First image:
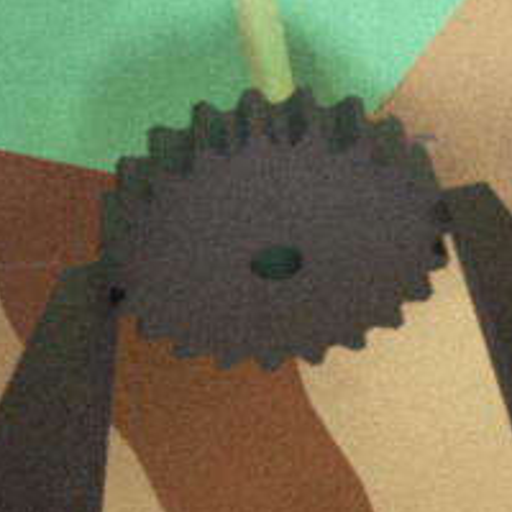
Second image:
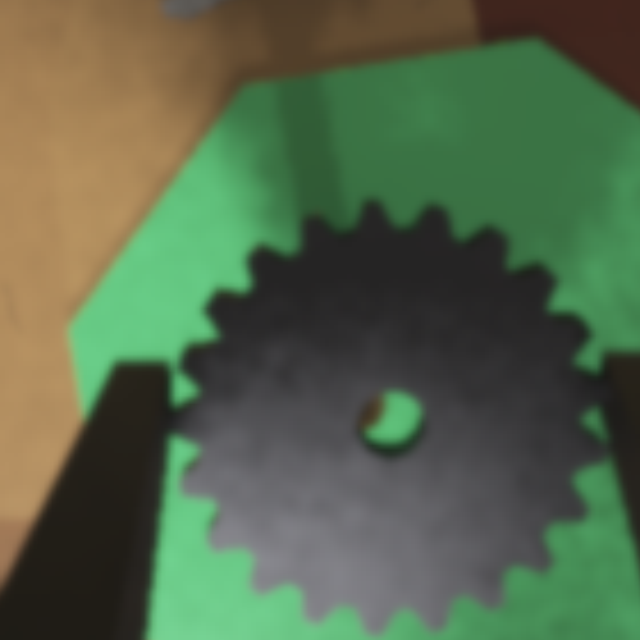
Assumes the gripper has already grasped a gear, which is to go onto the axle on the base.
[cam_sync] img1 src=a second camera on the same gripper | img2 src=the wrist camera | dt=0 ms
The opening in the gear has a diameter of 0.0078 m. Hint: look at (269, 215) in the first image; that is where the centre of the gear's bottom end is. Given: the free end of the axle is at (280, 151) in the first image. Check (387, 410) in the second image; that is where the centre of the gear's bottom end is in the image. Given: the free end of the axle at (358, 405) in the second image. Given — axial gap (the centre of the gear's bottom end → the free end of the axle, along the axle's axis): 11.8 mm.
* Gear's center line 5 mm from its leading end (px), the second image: (389, 418)
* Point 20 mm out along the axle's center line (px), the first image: (298, 255)
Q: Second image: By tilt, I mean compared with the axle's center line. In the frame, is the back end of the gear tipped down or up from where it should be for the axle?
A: down
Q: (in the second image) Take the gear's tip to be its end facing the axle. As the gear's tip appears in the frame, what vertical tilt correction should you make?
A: Tip tilted down
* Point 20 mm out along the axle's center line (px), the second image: (362, 415)
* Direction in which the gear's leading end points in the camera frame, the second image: [0.01, -0.08, 1.00]
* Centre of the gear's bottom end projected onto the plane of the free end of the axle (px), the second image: (384, 404)
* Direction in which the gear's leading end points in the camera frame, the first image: [-0.08, -0.67, 0.74]
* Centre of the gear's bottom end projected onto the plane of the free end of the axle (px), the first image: (260, 155)
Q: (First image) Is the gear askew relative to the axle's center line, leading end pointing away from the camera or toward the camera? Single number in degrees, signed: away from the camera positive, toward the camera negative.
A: 7
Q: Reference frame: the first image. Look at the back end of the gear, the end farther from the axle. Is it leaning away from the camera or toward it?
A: Toward it
